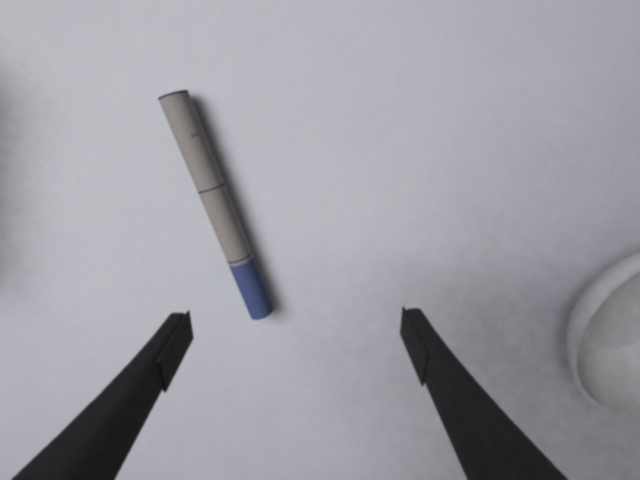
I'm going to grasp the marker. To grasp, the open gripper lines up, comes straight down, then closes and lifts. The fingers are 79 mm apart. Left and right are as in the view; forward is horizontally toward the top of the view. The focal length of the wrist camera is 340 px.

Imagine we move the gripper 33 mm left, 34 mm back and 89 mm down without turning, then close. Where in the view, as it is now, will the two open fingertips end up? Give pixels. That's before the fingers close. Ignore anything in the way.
(191, 291) and (312, 289)

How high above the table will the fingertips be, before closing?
7 mm

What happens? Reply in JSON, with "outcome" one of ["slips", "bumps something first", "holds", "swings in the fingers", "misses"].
{"outcome": "holds"}
